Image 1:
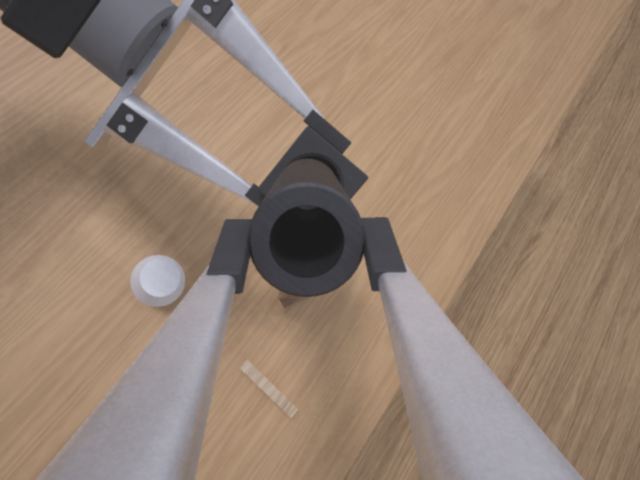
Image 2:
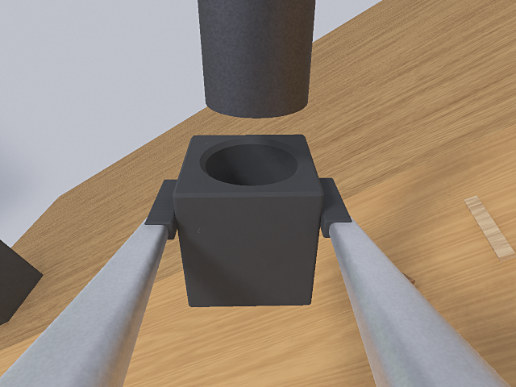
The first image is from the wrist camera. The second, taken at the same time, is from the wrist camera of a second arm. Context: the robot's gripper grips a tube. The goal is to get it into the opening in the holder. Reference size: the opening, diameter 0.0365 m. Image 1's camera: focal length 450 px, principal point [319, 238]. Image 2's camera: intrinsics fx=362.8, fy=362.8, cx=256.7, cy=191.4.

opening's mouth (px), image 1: [312, 185]
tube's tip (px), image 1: [307, 190]
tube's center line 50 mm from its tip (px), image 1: [307, 203]
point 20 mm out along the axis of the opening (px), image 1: [312, 189]
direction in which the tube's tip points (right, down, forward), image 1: [-0.02, -0.23, 0.97]
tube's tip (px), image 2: [256, 100]
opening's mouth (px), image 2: [251, 158]
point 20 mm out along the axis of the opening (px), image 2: [251, 109]
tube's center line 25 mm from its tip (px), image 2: [256, 21]
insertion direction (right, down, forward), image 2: [0.00, 0.85, 0.53]
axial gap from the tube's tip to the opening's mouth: 24.3 mm
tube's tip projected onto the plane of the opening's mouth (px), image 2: [256, 161]
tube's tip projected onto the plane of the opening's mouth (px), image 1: [307, 185]
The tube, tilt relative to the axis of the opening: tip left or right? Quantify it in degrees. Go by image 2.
0 degrees
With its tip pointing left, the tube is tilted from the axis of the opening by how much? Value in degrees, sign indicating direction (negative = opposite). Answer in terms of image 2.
0
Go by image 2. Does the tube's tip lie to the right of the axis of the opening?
yes
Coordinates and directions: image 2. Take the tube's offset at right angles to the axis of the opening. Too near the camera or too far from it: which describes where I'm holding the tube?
Too near the camera.
